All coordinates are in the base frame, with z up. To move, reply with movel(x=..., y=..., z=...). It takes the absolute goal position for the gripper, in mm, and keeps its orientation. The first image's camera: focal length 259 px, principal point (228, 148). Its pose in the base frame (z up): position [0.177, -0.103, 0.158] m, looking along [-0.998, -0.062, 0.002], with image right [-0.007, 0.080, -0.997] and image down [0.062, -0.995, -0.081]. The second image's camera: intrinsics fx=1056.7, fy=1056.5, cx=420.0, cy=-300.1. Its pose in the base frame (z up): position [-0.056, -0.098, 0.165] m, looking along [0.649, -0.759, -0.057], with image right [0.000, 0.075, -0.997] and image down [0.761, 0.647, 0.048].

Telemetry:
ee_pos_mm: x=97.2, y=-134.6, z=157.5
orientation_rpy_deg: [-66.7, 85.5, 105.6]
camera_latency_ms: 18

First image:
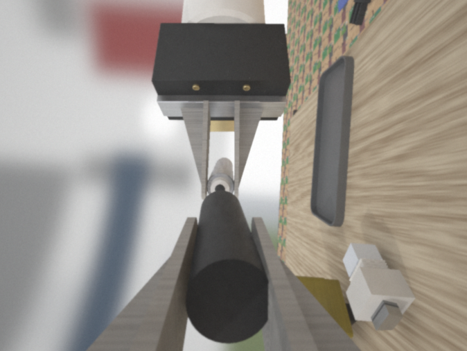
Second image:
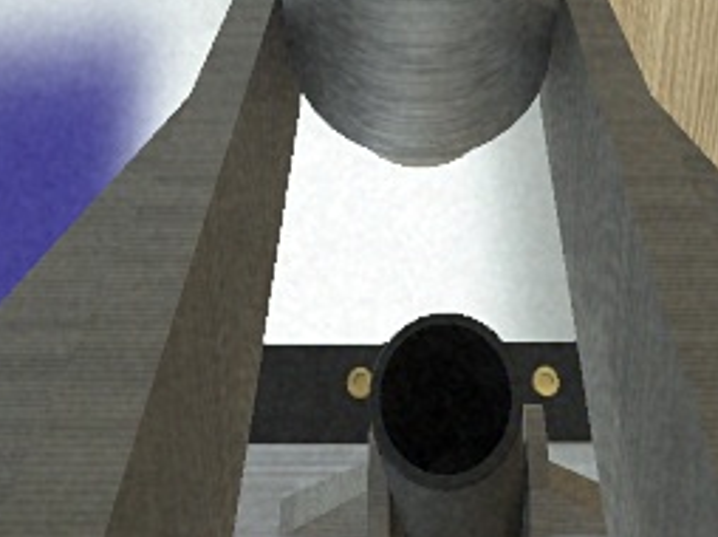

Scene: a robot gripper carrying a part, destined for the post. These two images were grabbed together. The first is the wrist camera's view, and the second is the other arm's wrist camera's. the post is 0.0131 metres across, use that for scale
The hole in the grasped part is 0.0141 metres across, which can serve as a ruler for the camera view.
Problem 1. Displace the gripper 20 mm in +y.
movel(x=97.2, y=-114.6, z=157.5)
